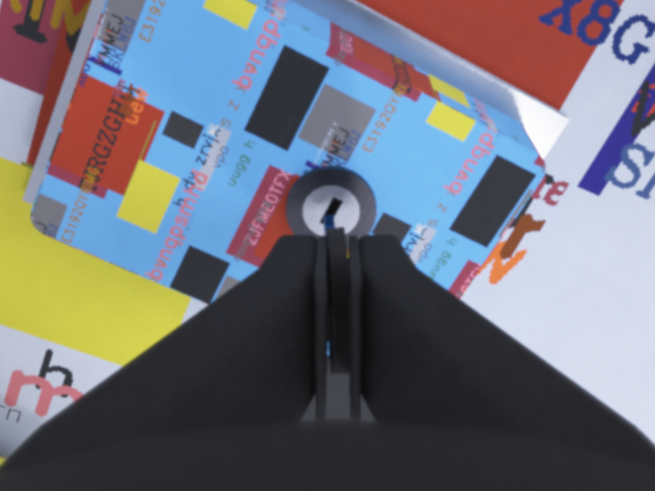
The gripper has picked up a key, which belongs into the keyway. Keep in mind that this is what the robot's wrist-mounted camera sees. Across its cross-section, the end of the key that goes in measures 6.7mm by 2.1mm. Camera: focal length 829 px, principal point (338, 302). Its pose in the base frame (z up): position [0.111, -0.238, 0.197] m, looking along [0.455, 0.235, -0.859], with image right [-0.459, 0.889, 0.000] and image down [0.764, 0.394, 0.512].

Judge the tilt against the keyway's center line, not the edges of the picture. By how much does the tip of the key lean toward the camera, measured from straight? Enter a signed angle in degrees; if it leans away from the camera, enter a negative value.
2°

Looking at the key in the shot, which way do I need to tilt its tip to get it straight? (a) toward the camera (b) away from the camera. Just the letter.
b

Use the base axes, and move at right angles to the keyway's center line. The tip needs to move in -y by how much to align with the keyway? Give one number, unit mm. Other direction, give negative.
-1.0

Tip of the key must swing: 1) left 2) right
2

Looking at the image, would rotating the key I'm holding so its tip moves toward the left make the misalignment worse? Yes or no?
Yes

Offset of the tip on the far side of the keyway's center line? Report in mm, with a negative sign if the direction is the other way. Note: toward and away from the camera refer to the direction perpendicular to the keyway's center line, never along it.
-1.1

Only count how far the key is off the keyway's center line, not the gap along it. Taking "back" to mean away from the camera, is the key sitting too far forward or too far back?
too far forward

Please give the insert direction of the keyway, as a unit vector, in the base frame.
[0.00, 0.00, -1.00]

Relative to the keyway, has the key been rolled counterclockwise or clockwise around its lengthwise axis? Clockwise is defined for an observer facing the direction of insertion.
Counterclockwise

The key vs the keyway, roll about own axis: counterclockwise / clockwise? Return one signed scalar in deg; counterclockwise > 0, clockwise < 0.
27

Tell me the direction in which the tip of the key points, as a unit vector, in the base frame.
[0.00, -0.07, -1.00]
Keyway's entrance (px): (331, 211)
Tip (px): (328, 221)
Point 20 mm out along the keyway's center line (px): (330, 253)
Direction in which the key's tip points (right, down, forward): [-0.06, -0.54, 0.84]
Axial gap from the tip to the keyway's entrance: 7.3 mm
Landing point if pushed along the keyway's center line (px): (328, 207)
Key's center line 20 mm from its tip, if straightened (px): (327, 265)
